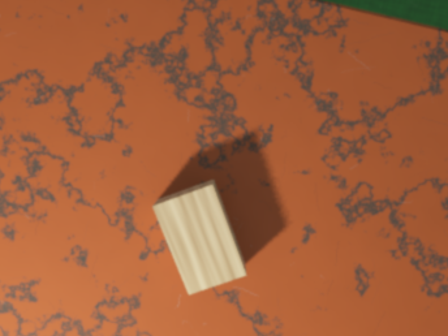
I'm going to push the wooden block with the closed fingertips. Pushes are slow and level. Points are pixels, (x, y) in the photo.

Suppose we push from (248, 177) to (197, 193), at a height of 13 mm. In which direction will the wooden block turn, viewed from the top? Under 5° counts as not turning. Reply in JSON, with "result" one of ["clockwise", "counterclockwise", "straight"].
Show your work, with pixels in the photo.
In the photo, it goes mostly left.
The center of mass is at (201, 236).
The push's line passes above the center of mass.
Pushing left, above the center of mass, turns it counterclockwise.
Answer: {"result": "counterclockwise"}
